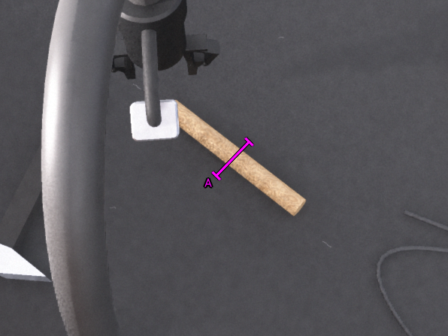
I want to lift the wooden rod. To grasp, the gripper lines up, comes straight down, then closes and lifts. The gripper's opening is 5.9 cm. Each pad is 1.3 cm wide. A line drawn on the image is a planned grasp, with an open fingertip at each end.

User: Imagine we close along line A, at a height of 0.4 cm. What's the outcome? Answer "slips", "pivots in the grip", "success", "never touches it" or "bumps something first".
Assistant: success
